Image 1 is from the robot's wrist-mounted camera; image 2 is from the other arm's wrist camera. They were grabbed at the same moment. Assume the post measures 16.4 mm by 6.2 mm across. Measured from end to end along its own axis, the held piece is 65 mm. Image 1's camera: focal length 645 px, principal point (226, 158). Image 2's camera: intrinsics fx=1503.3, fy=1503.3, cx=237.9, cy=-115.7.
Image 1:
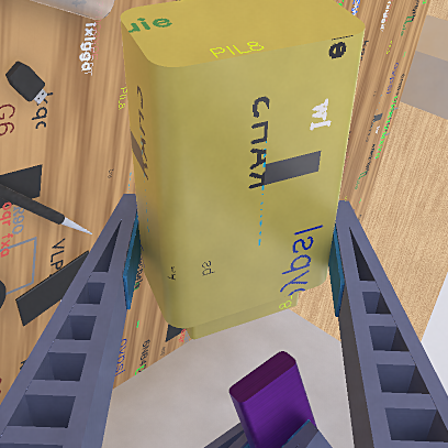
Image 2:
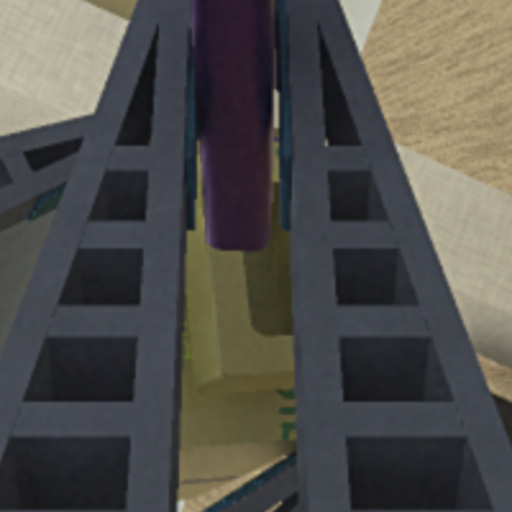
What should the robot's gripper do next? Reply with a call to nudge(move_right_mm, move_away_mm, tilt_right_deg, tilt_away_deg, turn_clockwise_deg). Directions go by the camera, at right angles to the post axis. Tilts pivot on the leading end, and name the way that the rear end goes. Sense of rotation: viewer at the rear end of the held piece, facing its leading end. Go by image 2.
nudge(-3.1, -0.6, 18, -9, -11)

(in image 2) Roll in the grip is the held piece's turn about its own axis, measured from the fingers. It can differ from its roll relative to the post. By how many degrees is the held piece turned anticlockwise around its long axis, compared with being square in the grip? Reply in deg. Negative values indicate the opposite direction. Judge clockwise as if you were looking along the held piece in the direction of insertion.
24.7
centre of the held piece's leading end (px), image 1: (233, 298)
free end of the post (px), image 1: (262, 375)
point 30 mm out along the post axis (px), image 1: (225, 269)
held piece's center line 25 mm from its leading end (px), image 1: (235, 211)
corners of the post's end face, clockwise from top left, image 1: (226, 390), (282, 349), (298, 361), (240, 404)
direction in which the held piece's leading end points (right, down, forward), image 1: [-0.01, 0.81, 0.59]
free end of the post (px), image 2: (241, 172)
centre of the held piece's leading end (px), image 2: (271, 256)
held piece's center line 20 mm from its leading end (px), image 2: (218, 300)
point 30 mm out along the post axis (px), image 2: (244, 298)
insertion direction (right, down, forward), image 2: [-0.01, -0.62, -0.78]
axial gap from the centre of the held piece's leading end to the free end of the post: 2.03 cm
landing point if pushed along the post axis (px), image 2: (272, 167)
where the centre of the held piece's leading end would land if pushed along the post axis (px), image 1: (257, 367)
